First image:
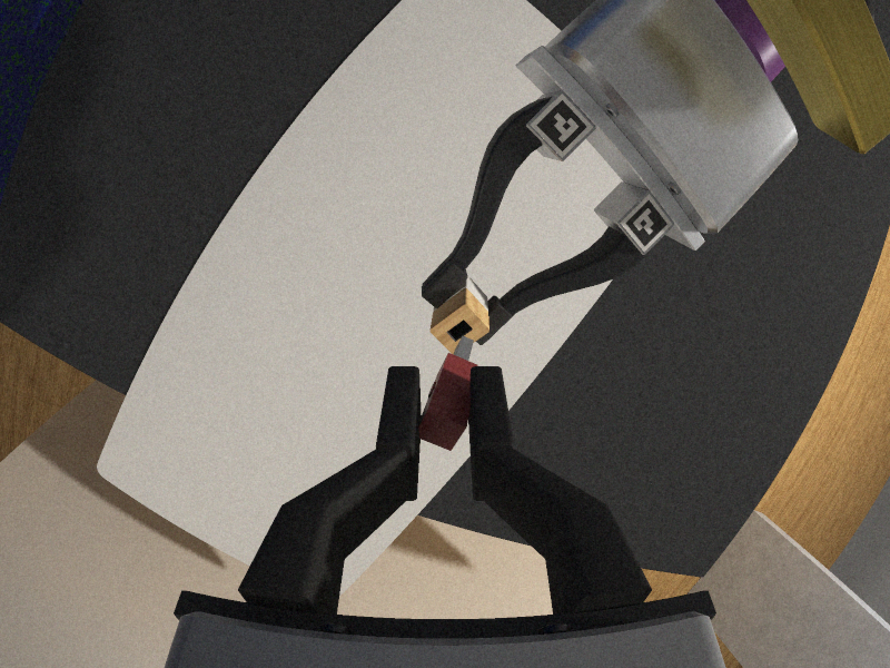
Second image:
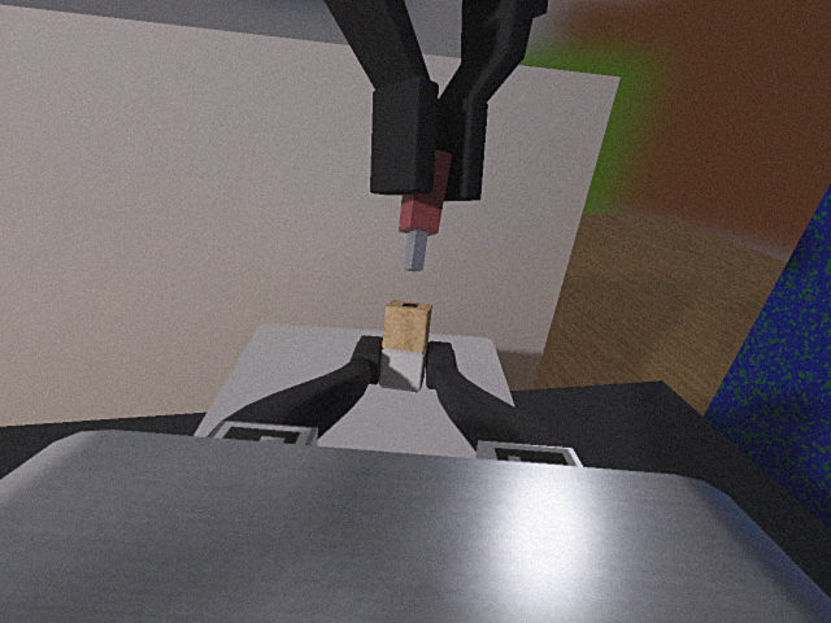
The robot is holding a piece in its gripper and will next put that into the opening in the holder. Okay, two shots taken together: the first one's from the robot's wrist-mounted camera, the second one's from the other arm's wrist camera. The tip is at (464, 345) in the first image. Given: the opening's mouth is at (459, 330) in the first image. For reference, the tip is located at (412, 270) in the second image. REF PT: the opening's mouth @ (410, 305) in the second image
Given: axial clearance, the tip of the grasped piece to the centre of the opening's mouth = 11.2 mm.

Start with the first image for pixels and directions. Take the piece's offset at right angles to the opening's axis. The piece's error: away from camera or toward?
Toward the camera.
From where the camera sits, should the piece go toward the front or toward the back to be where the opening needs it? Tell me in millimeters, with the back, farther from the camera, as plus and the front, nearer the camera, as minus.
+1.5 mm
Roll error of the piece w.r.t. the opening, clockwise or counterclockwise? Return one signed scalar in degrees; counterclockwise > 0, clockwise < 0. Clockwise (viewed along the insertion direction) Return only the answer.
28
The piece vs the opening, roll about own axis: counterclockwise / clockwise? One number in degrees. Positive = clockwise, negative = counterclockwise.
-28
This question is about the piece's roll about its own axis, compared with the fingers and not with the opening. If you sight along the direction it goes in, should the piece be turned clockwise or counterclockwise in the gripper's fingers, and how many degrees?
Counterclockwise, 20 degrees
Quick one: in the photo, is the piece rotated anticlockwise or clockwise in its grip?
It's rotated clockwise in its grip.
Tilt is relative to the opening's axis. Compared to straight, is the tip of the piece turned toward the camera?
Yes
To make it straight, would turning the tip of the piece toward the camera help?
No
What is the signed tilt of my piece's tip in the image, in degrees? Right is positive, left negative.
9°
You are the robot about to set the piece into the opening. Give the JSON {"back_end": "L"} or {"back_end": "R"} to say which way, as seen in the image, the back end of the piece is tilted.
{"back_end": "L"}
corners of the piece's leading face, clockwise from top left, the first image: (462, 335), (473, 339), (465, 354), (454, 350)
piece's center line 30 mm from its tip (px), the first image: (444, 413)
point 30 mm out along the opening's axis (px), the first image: (456, 384)
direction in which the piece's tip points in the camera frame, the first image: [0.21, -0.59, 0.78]
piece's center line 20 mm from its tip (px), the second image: (421, 207)
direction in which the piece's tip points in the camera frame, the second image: [-0.13, 0.99, -0.04]
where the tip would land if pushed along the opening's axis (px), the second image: (409, 306)
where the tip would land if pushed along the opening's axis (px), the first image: (464, 327)
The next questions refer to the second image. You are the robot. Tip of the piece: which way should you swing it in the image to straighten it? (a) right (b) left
a
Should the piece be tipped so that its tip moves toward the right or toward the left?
Its tip should move toward the right.
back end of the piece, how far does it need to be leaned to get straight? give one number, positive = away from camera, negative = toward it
-11°
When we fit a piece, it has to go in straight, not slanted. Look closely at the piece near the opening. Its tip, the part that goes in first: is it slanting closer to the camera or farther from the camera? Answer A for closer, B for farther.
A
